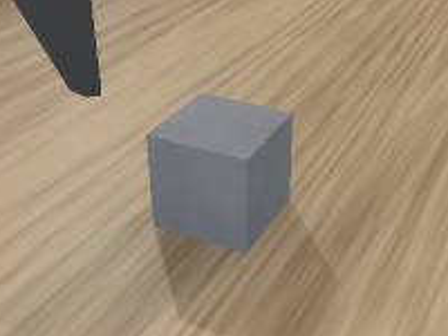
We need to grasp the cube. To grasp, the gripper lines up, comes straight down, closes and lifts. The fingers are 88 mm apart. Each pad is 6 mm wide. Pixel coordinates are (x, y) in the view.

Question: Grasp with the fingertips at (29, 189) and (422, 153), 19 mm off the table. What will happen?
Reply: It slips out as the fingers close.
